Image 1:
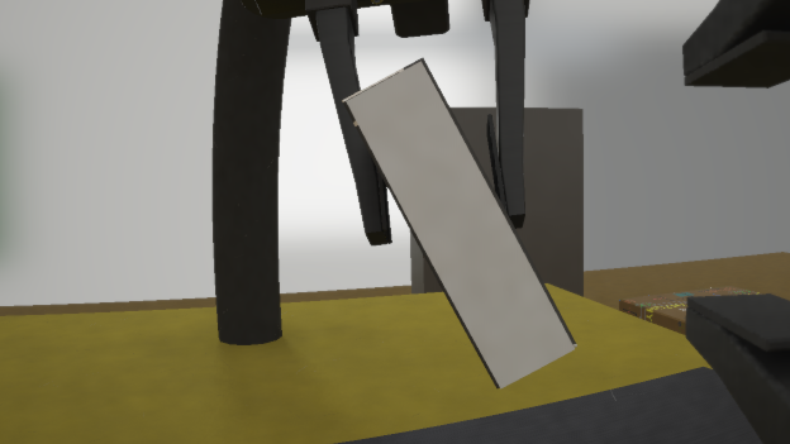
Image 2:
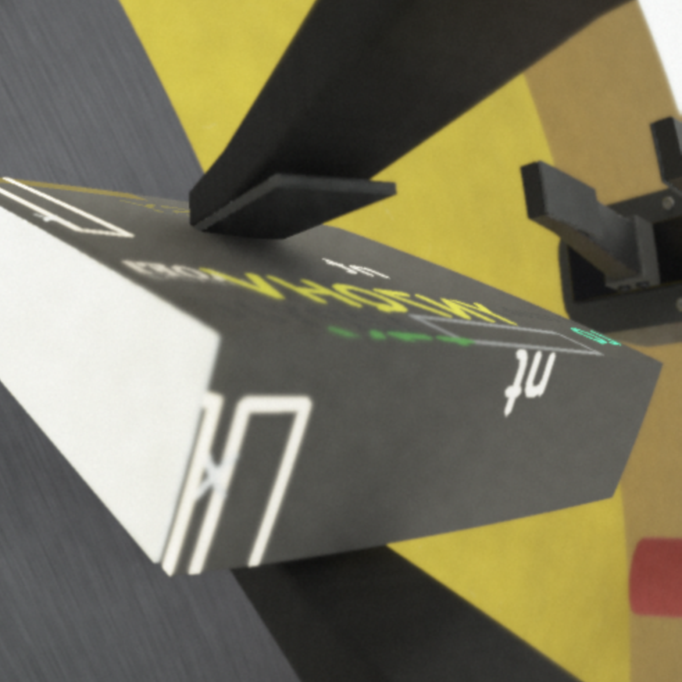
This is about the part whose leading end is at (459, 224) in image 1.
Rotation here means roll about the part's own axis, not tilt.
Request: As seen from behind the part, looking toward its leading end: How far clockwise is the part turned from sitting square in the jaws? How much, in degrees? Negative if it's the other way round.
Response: 21.3
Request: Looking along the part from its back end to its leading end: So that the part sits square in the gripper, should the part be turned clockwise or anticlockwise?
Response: Anticlockwise
